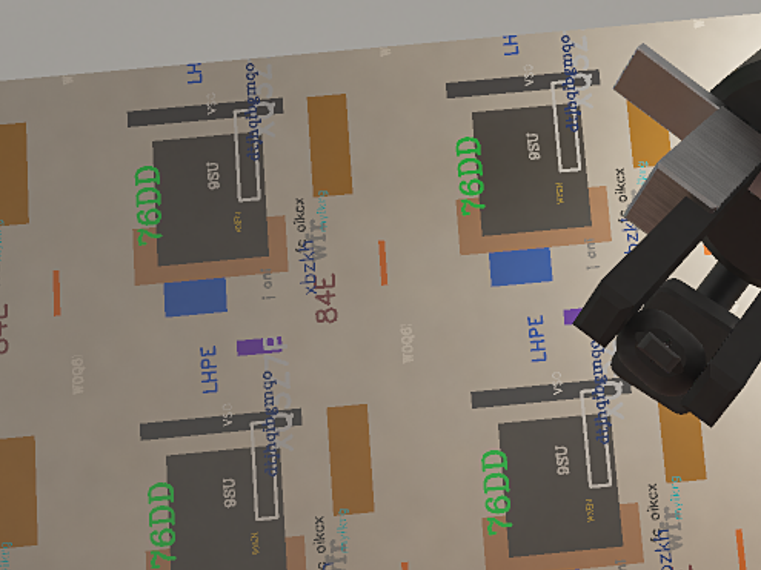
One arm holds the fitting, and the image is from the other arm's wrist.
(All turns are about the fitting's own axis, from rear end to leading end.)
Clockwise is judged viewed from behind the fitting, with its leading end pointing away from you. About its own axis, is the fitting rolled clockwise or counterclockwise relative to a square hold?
counterclockwise
